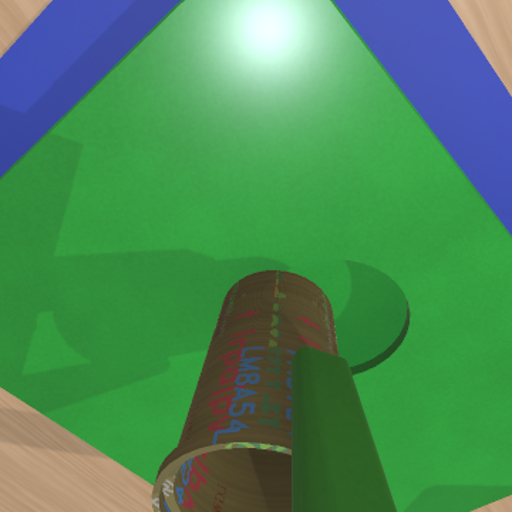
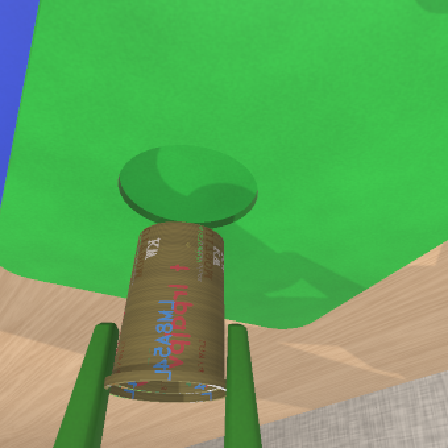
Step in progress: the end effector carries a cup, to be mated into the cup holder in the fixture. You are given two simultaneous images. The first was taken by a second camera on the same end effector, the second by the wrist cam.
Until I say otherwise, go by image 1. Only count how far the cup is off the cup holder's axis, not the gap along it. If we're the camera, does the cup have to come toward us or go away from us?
away from us
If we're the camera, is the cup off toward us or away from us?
toward us
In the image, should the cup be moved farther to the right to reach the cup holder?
Yes
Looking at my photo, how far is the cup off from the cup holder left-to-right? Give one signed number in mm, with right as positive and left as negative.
-11.4 mm
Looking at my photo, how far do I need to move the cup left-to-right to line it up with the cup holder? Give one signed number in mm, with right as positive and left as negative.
+11.4 mm
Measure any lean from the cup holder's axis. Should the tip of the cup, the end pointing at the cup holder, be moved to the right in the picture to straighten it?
No
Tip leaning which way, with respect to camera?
Away from the camera.
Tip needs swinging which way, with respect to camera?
Toward the camera.
